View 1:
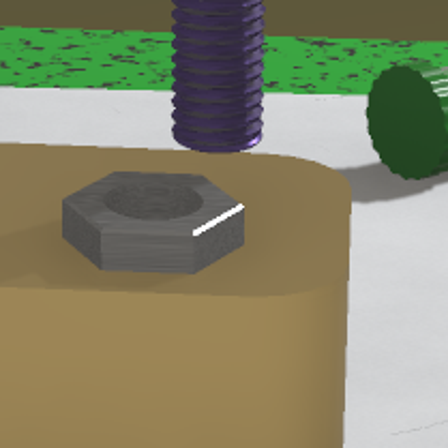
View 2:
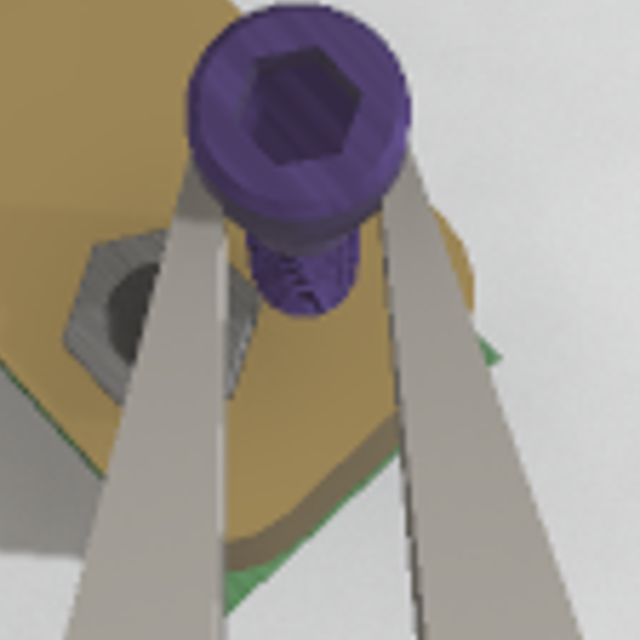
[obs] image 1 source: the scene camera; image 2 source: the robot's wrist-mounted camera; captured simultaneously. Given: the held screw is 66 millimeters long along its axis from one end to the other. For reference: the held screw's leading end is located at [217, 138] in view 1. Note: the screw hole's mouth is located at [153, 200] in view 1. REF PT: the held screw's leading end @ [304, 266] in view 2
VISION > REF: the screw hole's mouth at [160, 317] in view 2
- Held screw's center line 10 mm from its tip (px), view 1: [217, 63]
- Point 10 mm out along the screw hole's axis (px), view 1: [153, 124]
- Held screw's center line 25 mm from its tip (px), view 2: [302, 216]
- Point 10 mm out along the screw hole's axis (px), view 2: [154, 300]
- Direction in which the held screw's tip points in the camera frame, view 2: [0.05, 0.28, 0.96]
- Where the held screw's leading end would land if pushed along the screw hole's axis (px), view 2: [304, 271]
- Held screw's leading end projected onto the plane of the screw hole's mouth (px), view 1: [217, 158]
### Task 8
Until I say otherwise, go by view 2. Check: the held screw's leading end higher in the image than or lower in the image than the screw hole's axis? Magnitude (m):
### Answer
Higher, 0.005 m
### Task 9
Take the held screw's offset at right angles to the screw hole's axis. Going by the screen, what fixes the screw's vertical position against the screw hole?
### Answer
Bring it lower
